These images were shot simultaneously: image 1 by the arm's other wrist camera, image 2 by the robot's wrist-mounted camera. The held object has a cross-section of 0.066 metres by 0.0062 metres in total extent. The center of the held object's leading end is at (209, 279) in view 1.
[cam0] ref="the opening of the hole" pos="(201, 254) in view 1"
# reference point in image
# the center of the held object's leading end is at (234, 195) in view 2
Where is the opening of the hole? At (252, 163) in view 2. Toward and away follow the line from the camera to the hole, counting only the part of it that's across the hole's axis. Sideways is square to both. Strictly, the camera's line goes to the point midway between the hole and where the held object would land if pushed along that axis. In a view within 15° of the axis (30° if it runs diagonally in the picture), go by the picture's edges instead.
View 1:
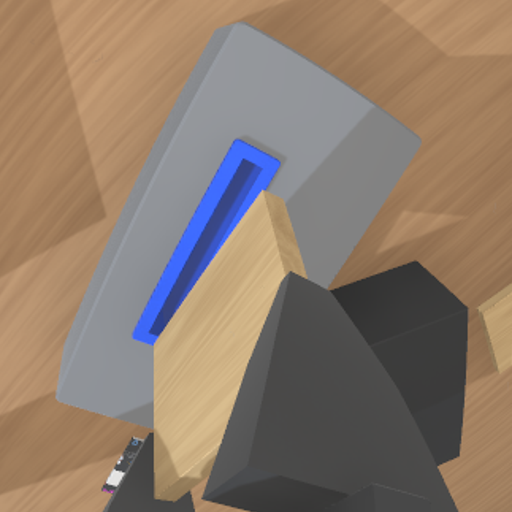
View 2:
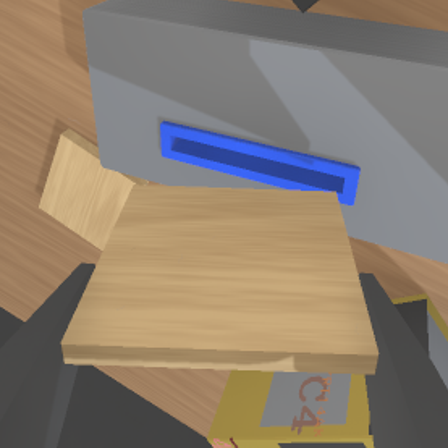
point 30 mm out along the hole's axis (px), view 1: (217, 299)
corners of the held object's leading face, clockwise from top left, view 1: (262, 189), (283, 198), (171, 348), (153, 343)
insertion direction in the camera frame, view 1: [-0.14, -0.59, 0.80]
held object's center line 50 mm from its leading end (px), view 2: (221, 342)
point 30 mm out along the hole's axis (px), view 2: (220, 220)
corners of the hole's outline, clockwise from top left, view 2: (170, 135), (344, 177), (342, 193), (170, 150)
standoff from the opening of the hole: 18.1 mm
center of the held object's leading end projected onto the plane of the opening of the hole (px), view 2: (252, 163)
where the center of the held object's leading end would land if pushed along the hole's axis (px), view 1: (201, 254)
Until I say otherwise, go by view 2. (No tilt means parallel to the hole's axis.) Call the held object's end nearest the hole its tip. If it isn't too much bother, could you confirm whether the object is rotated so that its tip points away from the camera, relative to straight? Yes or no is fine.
Yes
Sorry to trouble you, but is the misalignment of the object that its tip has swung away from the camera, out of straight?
Yes
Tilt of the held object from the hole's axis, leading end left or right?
left
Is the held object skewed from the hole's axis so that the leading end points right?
no
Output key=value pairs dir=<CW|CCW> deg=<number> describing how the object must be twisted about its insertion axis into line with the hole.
dir=CW deg=2
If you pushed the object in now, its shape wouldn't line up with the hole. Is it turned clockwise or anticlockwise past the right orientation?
It's turned anticlockwise past it.
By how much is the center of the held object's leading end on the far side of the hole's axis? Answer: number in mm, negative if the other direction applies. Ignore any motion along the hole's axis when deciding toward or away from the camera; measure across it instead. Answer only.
0.0
